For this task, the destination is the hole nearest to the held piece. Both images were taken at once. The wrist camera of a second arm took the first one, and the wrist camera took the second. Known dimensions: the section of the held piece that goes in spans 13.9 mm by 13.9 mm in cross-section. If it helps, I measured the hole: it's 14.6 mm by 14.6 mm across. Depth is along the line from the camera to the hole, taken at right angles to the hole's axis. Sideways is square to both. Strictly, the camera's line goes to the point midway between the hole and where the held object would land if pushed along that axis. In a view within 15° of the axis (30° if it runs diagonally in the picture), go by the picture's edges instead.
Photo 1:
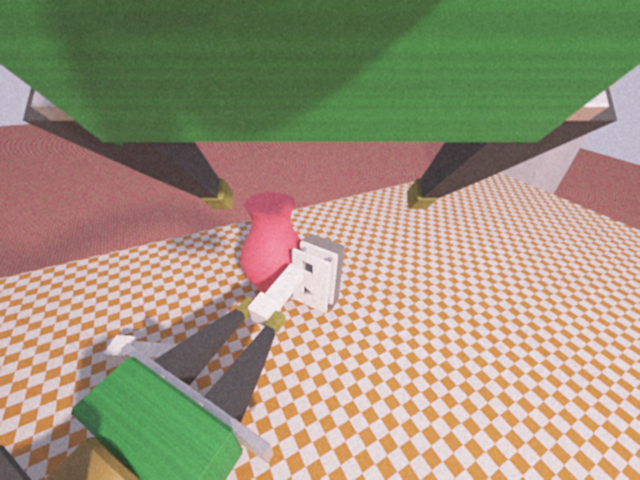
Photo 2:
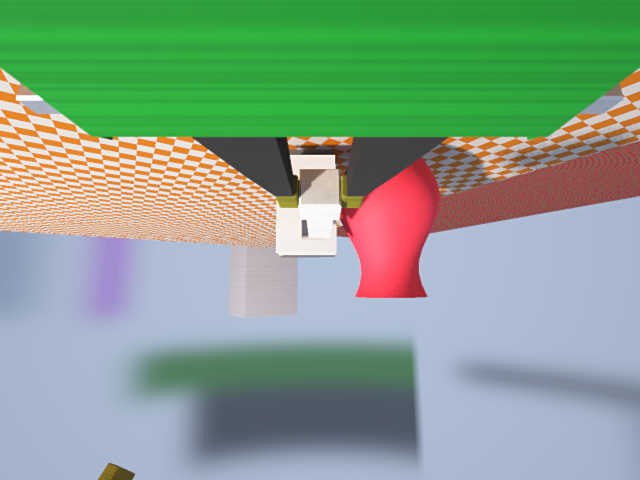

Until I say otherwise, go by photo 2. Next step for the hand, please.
Tilt the held piece's tail end 7 degrees down in the image, pivoting on its tip. Shift the held piece 0.0051 m left and 0.0006 m up in the image. Then push it straight in.
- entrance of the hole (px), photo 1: (306, 268)
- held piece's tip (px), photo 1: (297, 270)
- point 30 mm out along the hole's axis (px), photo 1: (289, 286)
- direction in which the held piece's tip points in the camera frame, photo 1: [0.49, -0.60, 0.63]
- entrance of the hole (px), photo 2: (312, 229)
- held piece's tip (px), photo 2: (319, 227)
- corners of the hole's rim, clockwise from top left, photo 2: (301, 218), (322, 218), (322, 239), (301, 240)
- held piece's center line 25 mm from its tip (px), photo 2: (319, 214)
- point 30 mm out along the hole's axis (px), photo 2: (310, 220)
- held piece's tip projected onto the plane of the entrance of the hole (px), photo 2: (319, 230)
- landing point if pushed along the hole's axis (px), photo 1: (302, 265)
